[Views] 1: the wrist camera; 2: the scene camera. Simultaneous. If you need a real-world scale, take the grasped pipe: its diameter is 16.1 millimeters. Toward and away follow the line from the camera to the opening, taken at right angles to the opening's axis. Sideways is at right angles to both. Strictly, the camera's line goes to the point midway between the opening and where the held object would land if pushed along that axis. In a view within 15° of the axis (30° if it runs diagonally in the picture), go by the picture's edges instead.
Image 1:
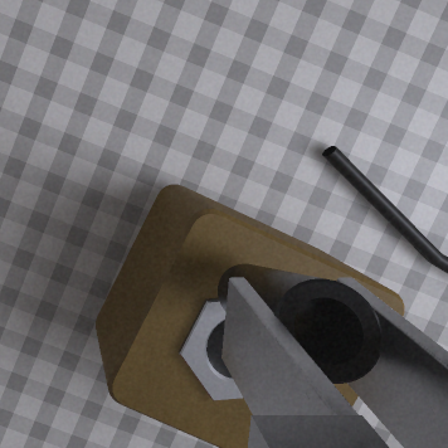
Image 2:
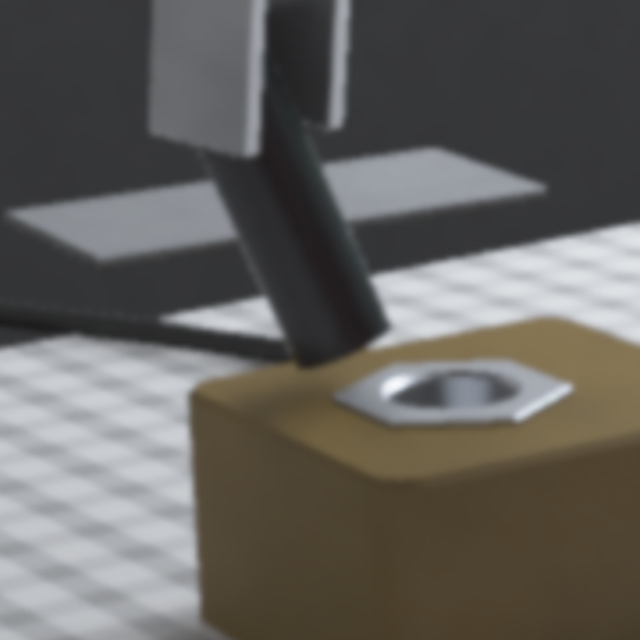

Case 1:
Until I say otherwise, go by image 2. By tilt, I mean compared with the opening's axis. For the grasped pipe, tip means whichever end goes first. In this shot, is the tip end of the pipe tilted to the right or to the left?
It's tilted to the right.
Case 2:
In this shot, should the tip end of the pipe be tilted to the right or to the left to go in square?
It should be tilted to the left.
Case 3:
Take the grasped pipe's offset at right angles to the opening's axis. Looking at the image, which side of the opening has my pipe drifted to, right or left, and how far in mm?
Left, 16.1 mm
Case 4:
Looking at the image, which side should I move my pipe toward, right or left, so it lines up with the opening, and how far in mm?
Right, 16.1 mm
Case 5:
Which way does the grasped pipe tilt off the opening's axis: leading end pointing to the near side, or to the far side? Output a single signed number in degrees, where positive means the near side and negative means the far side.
2
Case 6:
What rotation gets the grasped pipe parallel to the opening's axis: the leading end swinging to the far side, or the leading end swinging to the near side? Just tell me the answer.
Far side
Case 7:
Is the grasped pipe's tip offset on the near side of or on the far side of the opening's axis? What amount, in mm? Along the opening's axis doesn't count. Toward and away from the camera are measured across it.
10.4 mm to the far side
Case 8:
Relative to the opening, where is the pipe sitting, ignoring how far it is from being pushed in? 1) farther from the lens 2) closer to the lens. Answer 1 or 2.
1
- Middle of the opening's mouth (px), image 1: (241, 349)
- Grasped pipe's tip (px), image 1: (247, 293)
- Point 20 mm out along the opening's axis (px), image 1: (275, 394)
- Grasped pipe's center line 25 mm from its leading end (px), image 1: (274, 305)
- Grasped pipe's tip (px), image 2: (344, 346)
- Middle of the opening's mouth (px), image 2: (452, 389)
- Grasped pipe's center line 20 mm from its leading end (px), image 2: (291, 228)
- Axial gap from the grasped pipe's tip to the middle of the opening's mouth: 4.5 mm
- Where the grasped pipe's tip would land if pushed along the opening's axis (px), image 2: (345, 375)
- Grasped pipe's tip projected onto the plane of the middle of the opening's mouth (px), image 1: (241, 286)
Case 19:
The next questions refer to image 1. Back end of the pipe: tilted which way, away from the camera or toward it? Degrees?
Toward the camera, 21°
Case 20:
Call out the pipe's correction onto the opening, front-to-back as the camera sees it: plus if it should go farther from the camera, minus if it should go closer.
+15.0 mm
